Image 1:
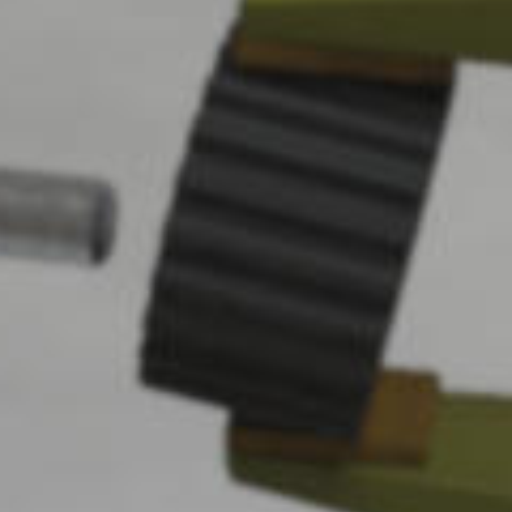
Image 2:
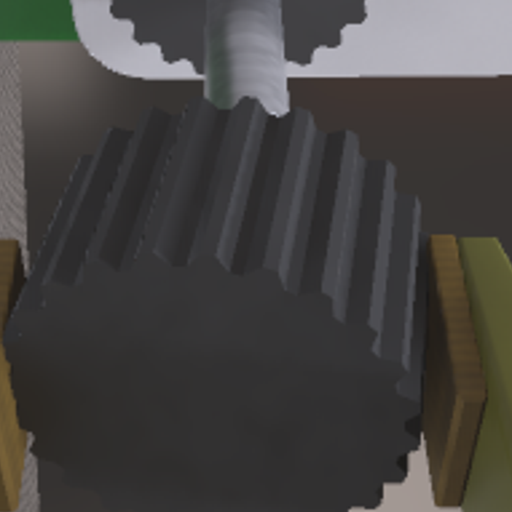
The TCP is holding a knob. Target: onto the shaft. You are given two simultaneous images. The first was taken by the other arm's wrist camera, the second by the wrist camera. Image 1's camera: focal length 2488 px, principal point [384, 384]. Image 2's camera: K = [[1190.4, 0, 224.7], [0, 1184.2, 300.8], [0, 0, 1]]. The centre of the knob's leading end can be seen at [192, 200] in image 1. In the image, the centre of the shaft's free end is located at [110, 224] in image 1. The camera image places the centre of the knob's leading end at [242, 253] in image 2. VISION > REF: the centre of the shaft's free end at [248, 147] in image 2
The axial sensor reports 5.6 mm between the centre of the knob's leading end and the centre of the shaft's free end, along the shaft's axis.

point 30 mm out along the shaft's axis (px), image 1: [449, 262]
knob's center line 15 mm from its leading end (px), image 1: [352, 244]
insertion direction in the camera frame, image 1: [-0.99, -0.12, 0.10]
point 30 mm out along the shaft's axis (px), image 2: [256, 389]
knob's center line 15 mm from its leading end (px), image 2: [215, 368]
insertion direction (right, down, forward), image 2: [-0.01, -0.69, 0.72]
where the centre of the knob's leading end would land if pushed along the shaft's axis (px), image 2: [241, 214]
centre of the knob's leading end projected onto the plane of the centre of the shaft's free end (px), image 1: [131, 193]

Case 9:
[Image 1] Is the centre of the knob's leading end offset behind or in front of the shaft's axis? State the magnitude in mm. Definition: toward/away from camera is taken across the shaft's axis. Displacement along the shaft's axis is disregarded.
7.5 mm behind

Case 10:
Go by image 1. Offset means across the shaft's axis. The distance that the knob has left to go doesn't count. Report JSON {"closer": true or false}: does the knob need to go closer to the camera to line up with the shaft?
{"closer": true}

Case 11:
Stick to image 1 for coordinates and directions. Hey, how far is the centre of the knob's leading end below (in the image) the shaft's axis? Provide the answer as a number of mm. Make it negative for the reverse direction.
-3.0

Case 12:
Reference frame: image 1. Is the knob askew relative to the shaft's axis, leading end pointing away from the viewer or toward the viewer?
toward

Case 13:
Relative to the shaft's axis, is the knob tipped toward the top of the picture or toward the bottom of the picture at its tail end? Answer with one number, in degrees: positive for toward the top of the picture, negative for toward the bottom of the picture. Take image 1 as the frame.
-9

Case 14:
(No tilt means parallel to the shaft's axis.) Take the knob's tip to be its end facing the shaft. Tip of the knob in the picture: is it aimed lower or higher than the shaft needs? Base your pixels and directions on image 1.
higher

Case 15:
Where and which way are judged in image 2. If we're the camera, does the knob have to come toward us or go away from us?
toward us

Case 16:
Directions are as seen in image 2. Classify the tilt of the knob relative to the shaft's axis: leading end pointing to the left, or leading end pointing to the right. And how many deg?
10° right
